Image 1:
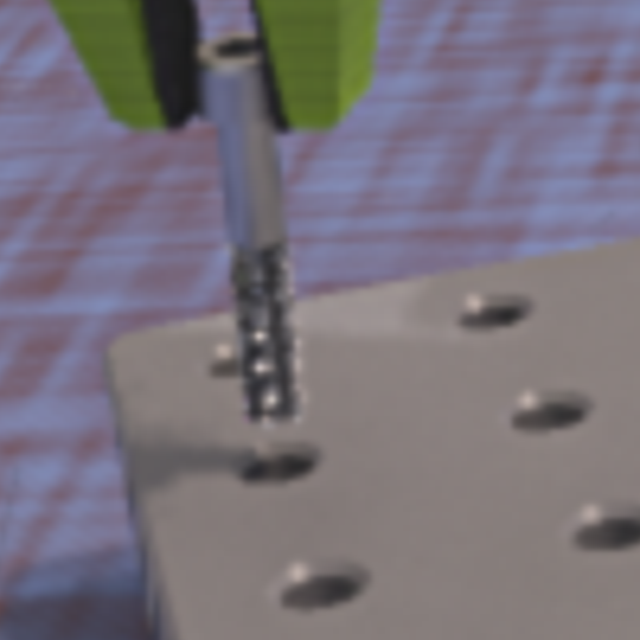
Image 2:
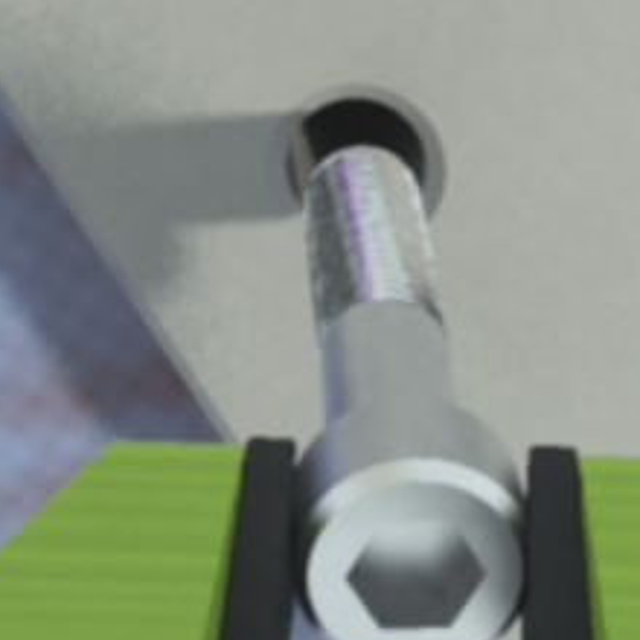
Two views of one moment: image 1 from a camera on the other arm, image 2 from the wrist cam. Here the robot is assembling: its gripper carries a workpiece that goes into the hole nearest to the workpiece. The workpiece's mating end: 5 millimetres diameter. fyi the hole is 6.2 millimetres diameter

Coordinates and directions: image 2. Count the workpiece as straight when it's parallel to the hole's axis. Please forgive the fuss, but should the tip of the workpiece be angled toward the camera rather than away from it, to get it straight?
No

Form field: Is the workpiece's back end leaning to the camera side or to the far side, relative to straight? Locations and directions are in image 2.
The back end leans 2° to the far side.

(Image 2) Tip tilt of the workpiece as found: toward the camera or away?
As found, the tip is tilted 2° toward the camera.

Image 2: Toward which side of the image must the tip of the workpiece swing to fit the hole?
Right

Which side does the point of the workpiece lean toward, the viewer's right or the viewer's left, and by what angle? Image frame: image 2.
The viewer's left, 5°

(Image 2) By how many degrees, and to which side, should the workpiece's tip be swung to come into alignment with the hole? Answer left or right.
5 degrees, right
